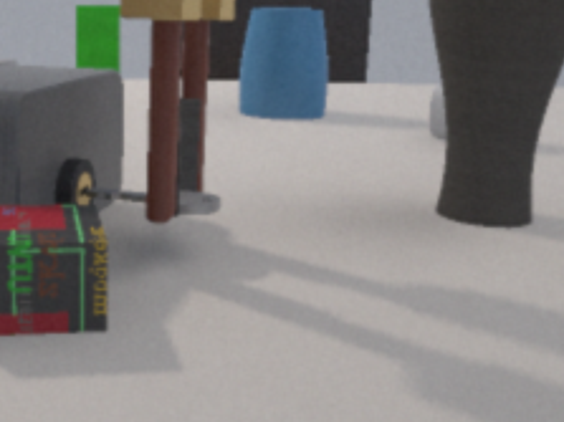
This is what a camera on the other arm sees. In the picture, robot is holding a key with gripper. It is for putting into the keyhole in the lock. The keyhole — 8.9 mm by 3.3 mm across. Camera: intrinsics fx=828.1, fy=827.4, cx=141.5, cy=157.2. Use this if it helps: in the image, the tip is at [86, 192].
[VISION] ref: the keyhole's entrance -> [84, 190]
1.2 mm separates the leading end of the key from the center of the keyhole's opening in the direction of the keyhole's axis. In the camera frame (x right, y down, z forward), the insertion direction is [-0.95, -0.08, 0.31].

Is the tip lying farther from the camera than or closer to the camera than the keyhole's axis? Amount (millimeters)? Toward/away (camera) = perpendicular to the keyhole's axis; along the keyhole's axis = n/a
Can't tell exactly from this view: somewhere between 2 mm closer and 10 mm farther. A closer look or another angle would help.
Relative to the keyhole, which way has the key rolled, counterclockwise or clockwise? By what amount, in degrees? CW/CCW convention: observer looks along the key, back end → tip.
Unclear from this view: probably between 33 deg clockwise and 24 deg counterclockwise. I'd look again from closer, or from another side.
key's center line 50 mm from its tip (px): [210, 204]
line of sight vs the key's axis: 68 deg
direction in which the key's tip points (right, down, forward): [-0.95, -0.08, 0.31]
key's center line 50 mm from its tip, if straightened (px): [210, 204]
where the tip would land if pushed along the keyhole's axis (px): [83, 192]
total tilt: 0 deg
